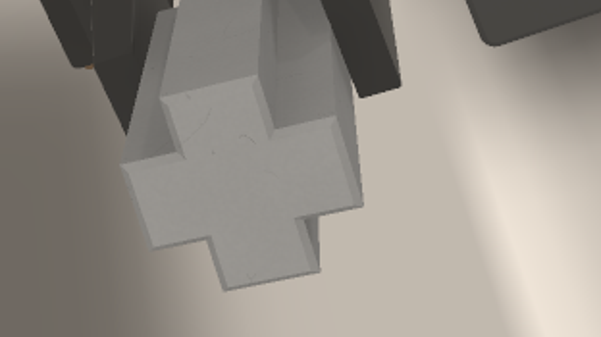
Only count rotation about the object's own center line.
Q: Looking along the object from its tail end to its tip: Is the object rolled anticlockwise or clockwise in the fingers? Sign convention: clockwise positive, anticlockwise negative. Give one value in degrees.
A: -3
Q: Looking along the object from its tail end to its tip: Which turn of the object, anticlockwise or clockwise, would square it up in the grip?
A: clockwise
